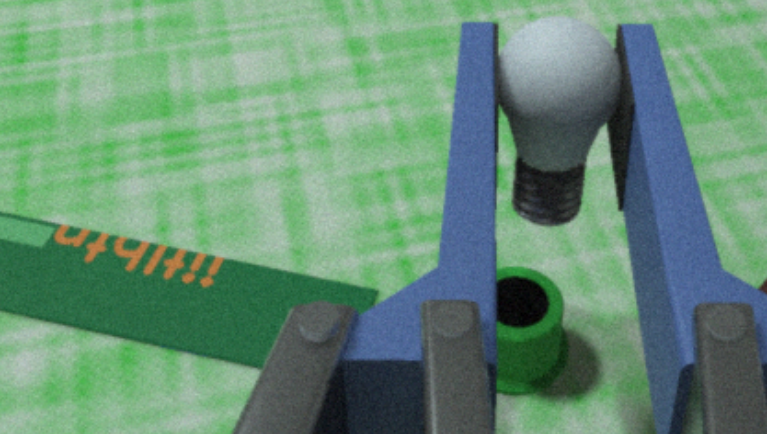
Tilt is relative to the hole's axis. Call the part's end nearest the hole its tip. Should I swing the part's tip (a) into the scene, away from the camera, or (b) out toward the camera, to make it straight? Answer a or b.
a

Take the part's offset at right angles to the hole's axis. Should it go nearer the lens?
No

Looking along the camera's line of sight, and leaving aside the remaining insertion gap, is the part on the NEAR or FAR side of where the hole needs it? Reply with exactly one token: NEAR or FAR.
NEAR

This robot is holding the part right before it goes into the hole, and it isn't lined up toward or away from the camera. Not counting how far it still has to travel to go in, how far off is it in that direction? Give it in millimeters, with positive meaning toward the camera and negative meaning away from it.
+7.9 mm

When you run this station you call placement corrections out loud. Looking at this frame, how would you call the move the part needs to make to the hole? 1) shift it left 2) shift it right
1

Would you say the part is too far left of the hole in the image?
No

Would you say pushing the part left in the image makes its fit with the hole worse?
No
